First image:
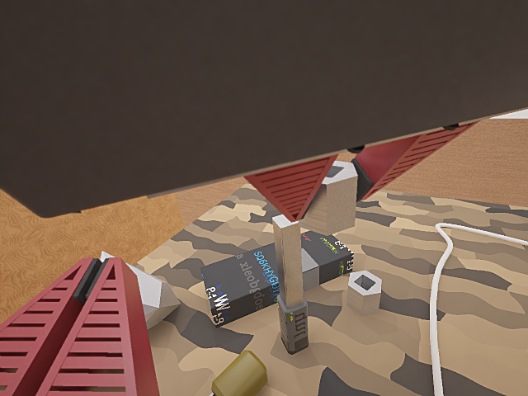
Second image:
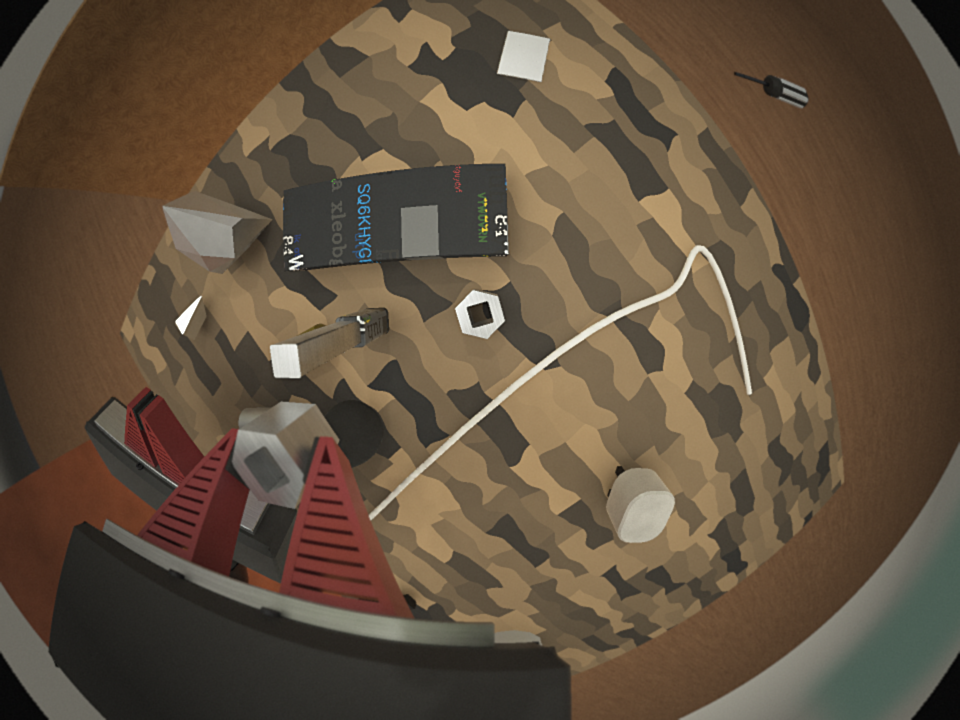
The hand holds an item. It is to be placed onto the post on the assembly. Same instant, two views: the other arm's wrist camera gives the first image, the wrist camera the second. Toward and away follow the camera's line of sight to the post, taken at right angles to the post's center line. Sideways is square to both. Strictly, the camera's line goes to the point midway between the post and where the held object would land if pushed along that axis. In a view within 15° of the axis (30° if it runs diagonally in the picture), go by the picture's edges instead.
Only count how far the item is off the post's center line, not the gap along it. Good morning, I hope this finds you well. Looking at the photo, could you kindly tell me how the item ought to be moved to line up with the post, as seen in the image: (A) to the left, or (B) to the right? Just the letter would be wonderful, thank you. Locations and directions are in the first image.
A

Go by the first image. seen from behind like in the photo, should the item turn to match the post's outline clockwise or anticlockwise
clockwise

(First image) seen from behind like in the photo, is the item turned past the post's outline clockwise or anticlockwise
anticlockwise

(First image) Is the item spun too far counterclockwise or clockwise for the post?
Counterclockwise

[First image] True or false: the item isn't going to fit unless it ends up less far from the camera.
False
